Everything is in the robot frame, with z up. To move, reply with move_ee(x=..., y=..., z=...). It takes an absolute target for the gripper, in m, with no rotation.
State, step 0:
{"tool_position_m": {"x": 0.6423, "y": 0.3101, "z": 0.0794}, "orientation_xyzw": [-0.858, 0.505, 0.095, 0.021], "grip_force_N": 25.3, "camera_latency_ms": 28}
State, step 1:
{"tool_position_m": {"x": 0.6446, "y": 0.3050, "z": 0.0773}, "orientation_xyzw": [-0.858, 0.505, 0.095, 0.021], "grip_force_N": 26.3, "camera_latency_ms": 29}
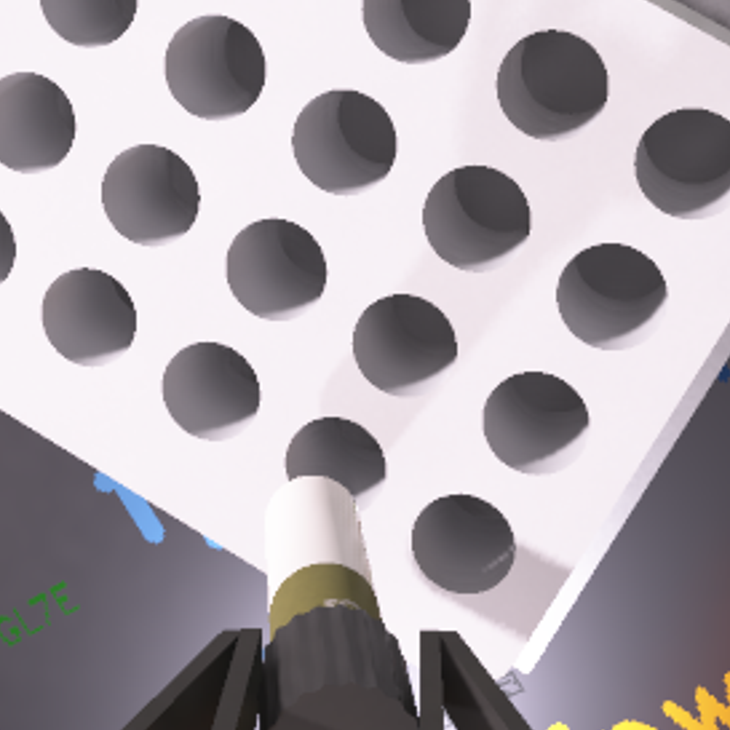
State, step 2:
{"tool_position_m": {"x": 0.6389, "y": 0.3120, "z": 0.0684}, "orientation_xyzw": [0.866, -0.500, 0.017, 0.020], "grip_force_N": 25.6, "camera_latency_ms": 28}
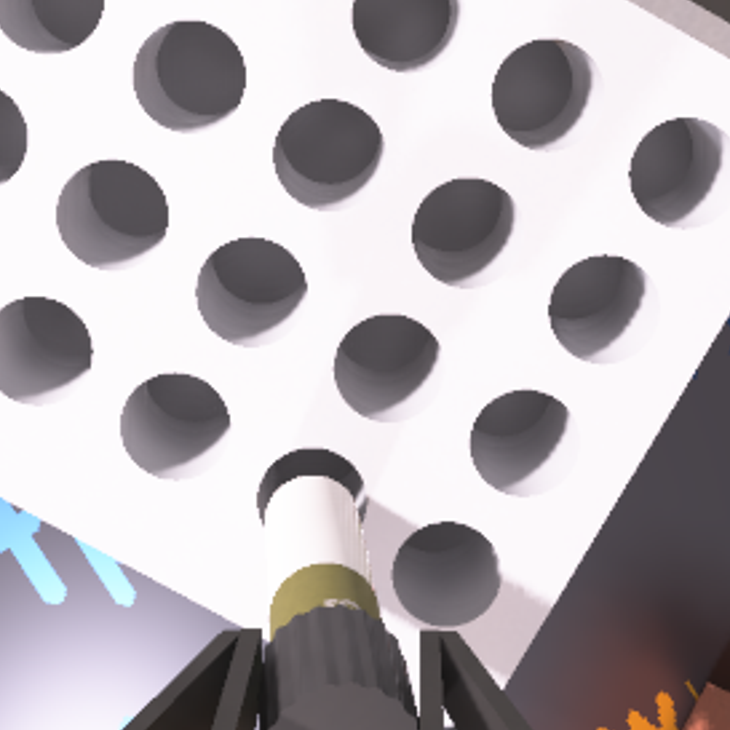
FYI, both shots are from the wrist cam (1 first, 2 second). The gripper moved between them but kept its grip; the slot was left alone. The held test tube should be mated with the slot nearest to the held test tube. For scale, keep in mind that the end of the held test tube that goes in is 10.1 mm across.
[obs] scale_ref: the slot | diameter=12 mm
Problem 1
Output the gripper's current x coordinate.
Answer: 0.6389 m
